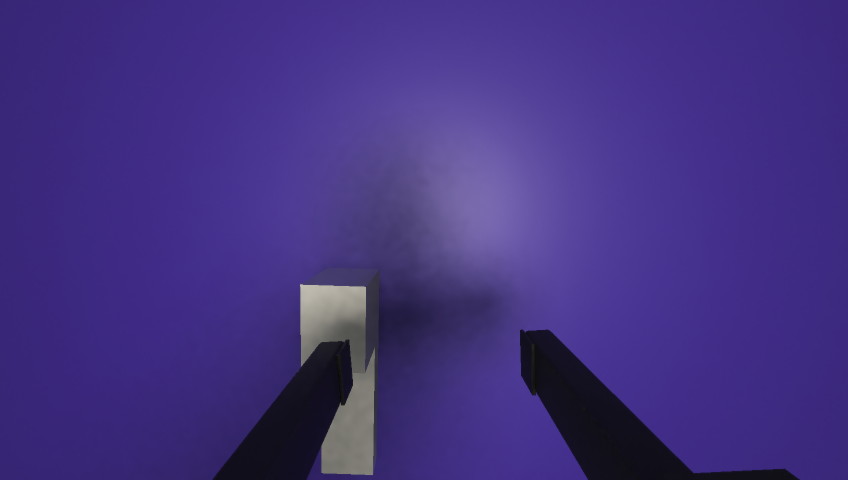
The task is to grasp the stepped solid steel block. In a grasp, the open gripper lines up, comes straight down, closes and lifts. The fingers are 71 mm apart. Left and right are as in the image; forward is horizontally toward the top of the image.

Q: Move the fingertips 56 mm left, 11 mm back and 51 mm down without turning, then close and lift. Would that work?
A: Yes.
